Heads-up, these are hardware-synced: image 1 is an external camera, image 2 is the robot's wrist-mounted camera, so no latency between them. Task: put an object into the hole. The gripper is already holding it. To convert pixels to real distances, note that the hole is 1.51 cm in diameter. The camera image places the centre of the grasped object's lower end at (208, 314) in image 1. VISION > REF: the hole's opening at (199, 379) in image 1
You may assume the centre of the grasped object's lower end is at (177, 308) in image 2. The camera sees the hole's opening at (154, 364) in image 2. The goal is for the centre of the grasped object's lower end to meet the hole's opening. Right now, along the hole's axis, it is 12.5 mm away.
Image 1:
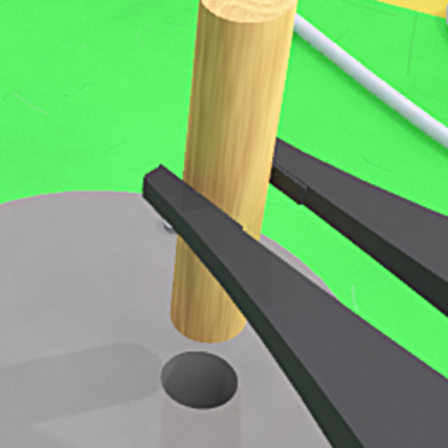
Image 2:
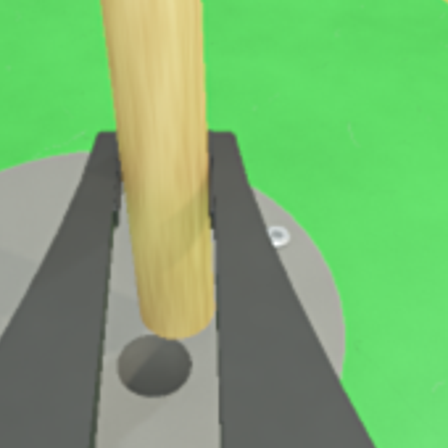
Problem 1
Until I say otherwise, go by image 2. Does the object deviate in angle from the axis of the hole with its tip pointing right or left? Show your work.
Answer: Tip at (177, 308)
50 mm back along its center line: (159, 103)
If it were straight, that would be at (176, 104)
The difference has a component of 16.9 px left
At about 6.28 px/mm, that's 16.9 / 6.28 = 2.7 mm
Its top leans asin(2.7 / 50) = 3° that way, so its tip points right
So: Right
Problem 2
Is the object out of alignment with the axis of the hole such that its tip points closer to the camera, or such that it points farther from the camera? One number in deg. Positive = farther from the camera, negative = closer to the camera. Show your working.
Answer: If it were straight, the object would be seen about 39° from end-on
It's seen about 39° from end-on
Its top leans 39 - 39 = 0°
So: 0
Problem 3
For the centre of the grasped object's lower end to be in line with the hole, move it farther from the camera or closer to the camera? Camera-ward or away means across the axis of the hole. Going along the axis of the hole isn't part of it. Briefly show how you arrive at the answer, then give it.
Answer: Image 2: tip at (177, 308), hole at (154, 364)
Image 1: tip at (208, 314), hole at (199, 379)
Let g be the gap along the axis, d the offset away from image 2's camera, and s the offset to the right in image 2
s ≈ 4.7 mm
In image 2 it looks 10.4 mm out along the axis: 0.58 g + 0.81 d - 0.02 s = 10.4
In image 1 it looks -0.5 mm across the axis (right is positive): -0.81 d + 0.58 s = -0.5
Solving: g = 12.5 mm, d = 4.0 mm
So: Closer
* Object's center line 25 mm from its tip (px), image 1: (219, 223)
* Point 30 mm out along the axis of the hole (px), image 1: (218, 273)
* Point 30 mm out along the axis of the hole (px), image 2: (151, 262)
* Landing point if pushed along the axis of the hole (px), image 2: (177, 347)
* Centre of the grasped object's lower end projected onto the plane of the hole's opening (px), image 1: (200, 356)
